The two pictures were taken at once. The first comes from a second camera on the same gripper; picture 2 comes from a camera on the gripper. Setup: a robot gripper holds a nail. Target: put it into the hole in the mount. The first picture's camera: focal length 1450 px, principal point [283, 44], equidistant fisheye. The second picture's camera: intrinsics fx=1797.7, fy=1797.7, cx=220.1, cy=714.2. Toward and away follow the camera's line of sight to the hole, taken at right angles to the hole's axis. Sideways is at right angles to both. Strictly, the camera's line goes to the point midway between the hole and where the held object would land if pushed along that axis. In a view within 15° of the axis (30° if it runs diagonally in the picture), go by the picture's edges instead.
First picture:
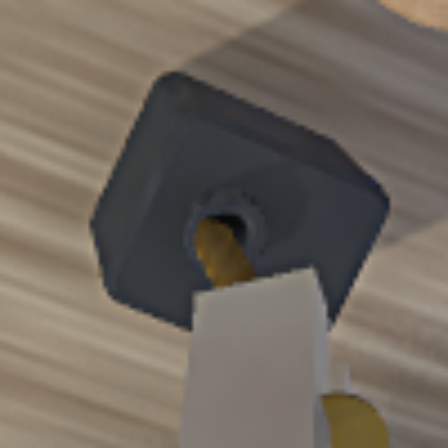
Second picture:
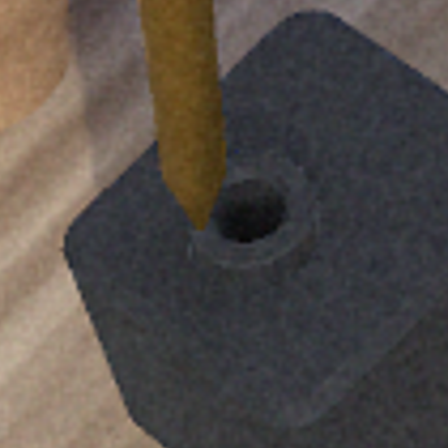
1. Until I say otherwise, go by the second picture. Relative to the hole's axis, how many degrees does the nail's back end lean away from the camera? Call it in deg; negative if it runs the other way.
0
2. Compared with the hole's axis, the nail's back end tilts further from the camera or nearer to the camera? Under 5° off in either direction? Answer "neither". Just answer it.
neither
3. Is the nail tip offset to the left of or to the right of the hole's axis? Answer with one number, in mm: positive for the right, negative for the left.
-5
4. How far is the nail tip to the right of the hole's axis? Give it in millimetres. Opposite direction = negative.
-5
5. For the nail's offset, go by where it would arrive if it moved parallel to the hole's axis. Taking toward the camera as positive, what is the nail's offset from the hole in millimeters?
2 mm
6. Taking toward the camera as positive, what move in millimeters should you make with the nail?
-2 mm
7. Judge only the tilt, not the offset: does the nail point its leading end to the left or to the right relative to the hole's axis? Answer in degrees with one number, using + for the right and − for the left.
-5
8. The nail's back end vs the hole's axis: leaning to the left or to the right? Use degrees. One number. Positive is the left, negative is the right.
-5
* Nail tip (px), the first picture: [201, 220]
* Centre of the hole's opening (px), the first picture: [227, 235]
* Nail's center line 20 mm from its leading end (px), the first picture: [230, 271]
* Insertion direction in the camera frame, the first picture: [-0.20, -0.16, 0.97]
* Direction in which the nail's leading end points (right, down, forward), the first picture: [-0.25, -0.23, 0.94]
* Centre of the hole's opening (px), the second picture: [247, 205]
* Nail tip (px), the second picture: [200, 227]
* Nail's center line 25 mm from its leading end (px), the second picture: [179, 34]
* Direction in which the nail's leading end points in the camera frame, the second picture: [0.06, 0.35, 0.94]
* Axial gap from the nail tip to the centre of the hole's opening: 1 mm
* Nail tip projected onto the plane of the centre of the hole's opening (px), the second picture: [203, 236]
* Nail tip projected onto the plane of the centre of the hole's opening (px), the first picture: [200, 217]
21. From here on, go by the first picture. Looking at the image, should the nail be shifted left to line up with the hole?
No
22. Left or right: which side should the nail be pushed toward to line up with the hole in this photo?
right
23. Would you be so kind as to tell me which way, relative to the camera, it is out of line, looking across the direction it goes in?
Toward the camera
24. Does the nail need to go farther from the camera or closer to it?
Farther from the camera, by 4 mm.
